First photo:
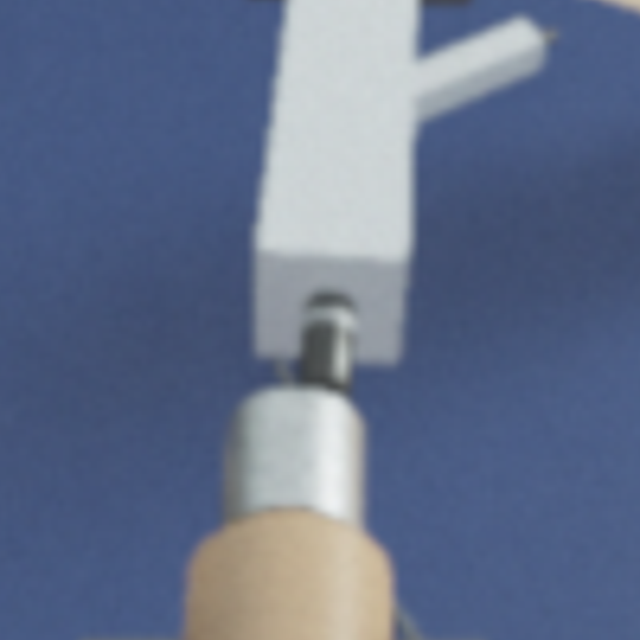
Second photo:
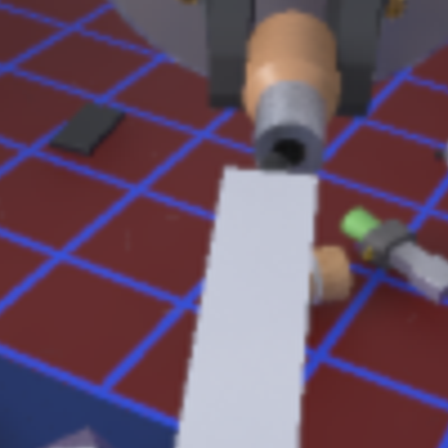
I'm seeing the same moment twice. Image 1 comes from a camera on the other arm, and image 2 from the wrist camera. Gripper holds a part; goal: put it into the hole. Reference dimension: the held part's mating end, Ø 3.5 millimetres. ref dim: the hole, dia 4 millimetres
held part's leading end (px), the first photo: (322, 395)
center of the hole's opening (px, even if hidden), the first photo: (294, 434)
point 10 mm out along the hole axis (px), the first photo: (298, 321)
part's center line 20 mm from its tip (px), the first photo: (339, 191)
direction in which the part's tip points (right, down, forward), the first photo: [0.00, 0.68, -0.73]
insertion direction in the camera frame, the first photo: [0.04, 0.68, -0.73]
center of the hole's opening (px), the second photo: (289, 153)
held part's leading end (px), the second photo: (274, 164)
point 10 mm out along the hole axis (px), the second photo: (287, 208)
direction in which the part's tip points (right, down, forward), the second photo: [0.05, -0.68, 0.74]
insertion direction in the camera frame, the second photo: [0.00, -0.68, 0.73]
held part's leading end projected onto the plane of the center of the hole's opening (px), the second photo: (274, 148)
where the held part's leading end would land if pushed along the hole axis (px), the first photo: (322, 430)
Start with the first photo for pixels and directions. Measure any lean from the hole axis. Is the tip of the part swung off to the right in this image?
No.
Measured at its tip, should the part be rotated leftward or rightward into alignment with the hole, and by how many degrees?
Rightward, 2.6°
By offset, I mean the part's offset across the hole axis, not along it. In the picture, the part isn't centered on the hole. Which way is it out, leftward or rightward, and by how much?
Rightward, 1.7 mm
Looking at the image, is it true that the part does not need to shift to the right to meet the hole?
Yes
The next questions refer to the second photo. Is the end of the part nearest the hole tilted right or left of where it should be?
right
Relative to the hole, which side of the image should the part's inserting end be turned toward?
Left
